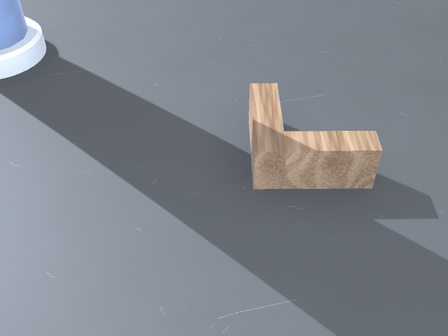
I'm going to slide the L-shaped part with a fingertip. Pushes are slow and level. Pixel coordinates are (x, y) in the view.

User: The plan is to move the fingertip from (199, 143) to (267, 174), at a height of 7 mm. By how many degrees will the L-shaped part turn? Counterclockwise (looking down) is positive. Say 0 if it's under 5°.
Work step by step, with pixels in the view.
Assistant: In the view, it goes mostly right.
The center of mass is at (292, 144). Projected to the push's height, it's at (291, 156).
The push's line passes below the center of mass.
Pushing right, below the center of mass, turns it counterclockwise.
Answer: 18
